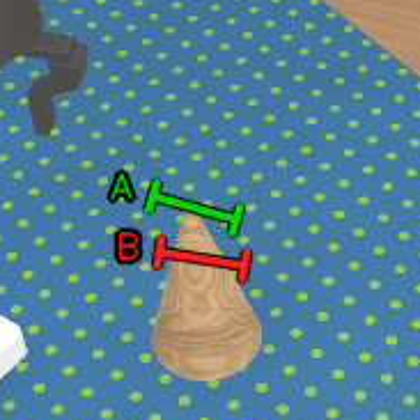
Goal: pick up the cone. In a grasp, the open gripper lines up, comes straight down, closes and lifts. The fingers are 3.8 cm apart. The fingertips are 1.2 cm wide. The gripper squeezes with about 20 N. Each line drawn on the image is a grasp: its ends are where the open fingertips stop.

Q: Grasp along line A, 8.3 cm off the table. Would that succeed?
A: Yes.
